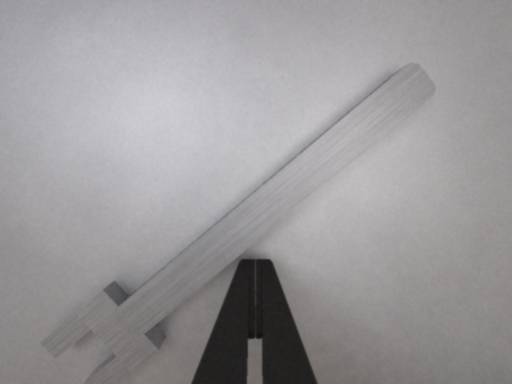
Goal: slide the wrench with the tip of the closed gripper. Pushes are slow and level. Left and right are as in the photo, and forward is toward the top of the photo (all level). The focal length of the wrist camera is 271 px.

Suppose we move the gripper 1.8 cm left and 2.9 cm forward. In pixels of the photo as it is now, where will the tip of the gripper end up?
[206, 182]

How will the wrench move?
It slides, and turns counterclockwise by about 15° (seen from above).

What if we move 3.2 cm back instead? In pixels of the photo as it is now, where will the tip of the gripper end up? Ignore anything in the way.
[255, 343]

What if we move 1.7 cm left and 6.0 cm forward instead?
[207, 92]
